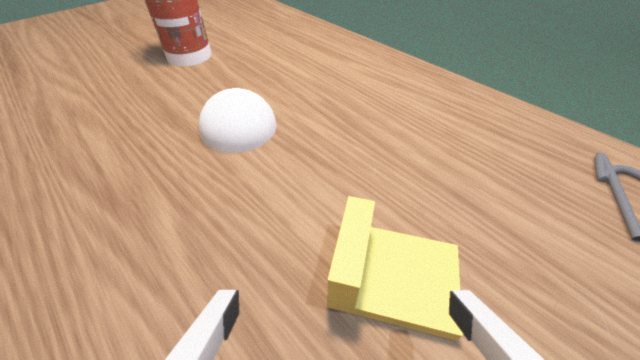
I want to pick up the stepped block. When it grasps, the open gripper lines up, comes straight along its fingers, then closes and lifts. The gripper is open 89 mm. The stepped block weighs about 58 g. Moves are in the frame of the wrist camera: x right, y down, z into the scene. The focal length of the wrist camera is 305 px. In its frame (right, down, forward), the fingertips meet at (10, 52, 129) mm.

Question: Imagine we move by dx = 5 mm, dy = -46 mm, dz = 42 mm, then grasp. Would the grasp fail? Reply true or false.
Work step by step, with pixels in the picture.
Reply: Open fingertips: (268, 189) and (426, 190)
Their height above the table: 54 mm
Way in: clear.
Between the pads: nothing. They close 16 mm to the side of it.
Answer: true

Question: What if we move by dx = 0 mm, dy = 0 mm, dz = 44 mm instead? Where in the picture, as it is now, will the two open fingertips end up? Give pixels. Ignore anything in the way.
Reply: (259, 271) and (416, 271)

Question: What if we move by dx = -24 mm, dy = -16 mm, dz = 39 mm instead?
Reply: (214, 245) and (375, 245)

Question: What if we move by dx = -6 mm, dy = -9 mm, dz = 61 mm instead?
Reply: (255, 247) and (398, 248)

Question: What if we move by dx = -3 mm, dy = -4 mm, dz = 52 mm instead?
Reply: (256, 260) and (406, 261)

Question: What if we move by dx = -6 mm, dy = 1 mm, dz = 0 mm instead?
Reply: (225, 305) and (435, 305)

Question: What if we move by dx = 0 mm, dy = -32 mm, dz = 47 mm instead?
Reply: (260, 214) and (414, 215)

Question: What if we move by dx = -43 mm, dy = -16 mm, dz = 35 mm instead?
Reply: (176, 245) and (341, 245)
